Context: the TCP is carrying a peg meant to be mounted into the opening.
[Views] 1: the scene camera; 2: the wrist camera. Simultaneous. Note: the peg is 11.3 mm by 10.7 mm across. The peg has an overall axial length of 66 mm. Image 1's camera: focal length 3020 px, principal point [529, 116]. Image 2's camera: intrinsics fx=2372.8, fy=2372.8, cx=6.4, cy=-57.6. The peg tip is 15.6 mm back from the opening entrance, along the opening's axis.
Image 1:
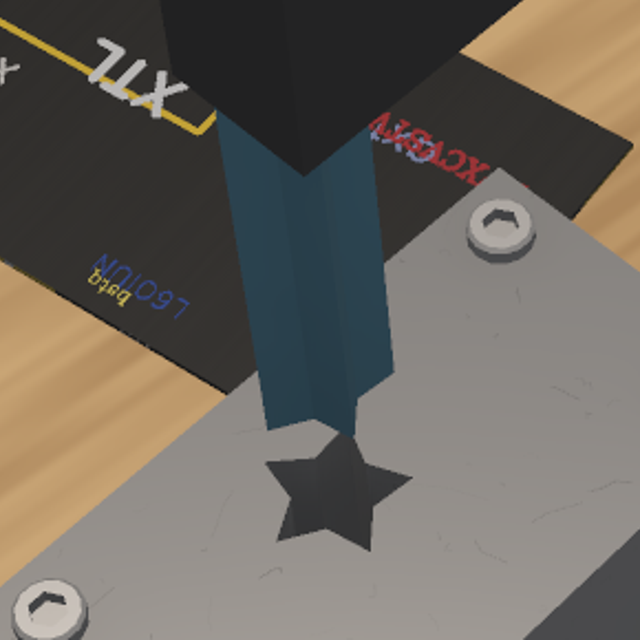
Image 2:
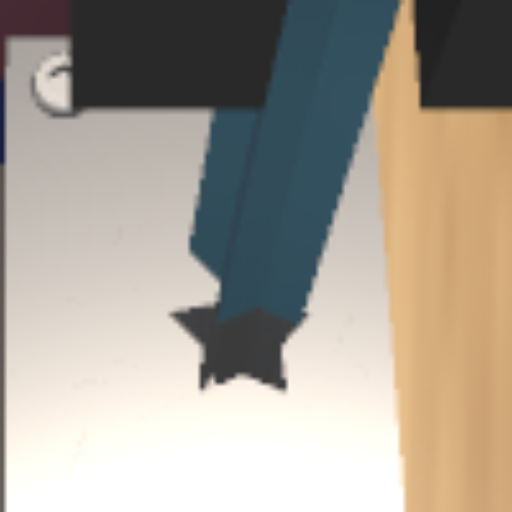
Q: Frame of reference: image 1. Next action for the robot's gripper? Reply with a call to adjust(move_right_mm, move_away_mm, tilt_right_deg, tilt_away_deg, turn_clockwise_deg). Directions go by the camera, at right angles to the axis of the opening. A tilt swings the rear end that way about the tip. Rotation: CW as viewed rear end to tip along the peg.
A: adjust(0.0, 0.1, 0, 0, 0)
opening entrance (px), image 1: [334, 490]
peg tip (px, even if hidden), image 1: [321, 389]
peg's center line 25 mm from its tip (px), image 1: [296, 203]
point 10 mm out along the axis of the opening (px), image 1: [326, 426]
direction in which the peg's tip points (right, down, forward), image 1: [0.02, 0.62, 0.78]
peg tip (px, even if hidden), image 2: [255, 273]
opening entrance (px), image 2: [240, 335]
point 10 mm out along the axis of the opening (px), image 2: [250, 296]
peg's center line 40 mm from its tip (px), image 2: [306, 68]
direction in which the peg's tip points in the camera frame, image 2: [0.00, 0.48, 0.88]
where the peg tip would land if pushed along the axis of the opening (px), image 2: [239, 334]
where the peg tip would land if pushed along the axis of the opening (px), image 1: [334, 491]

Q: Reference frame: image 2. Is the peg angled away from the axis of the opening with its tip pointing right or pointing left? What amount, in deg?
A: right, 0.1°
